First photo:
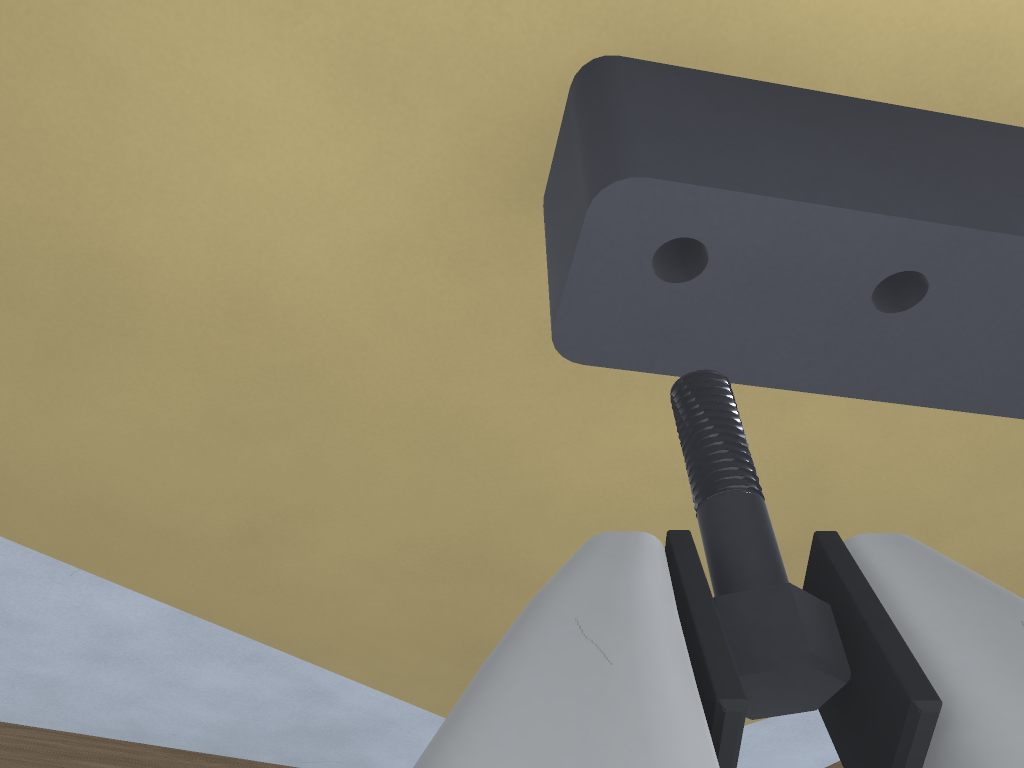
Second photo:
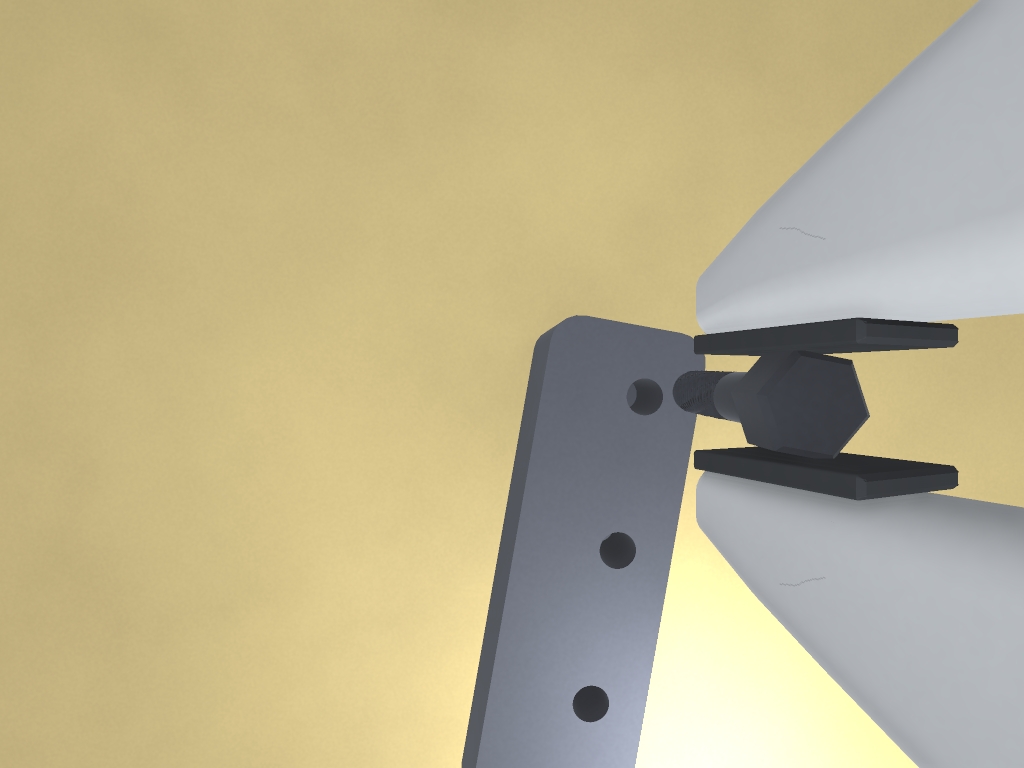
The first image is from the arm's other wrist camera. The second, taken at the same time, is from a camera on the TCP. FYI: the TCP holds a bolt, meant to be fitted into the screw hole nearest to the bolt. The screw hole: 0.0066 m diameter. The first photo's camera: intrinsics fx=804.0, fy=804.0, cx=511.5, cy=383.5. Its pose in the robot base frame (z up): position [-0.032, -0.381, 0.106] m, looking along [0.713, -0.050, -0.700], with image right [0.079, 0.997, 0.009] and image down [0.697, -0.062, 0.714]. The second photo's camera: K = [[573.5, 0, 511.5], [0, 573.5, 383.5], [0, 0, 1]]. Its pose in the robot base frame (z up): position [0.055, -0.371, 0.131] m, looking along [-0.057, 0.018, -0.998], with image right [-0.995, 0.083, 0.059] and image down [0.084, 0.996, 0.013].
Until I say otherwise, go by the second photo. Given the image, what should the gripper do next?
Move the bolt 1.5 mm down in the image. Then push it straight in.
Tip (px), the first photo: [699, 389]
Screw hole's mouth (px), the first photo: [680, 260]
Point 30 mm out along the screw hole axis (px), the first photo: [731, 462]
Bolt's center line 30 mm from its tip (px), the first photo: [777, 691]
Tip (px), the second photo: [692, 391]
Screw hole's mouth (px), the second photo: [644, 396]
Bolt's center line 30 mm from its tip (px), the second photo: [816, 405]
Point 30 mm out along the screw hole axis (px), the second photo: [713, 405]
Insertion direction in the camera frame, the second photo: [-0.06, -0.01, 1.00]
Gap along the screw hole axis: 21.3 mm
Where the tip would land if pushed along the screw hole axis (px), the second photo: [647, 388]
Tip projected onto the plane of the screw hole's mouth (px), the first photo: [667, 257]
